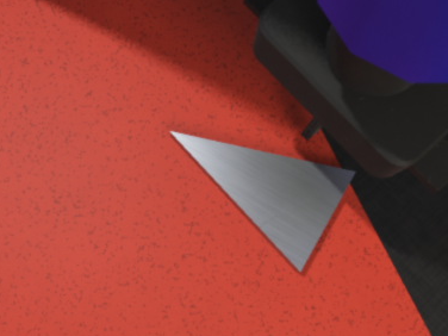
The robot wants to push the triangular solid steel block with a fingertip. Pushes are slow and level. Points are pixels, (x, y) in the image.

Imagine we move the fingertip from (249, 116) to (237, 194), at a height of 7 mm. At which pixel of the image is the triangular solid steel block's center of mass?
(272, 192)

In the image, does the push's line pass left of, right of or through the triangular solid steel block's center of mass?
Left of it

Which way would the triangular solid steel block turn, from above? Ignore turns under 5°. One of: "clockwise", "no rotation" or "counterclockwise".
counterclockwise
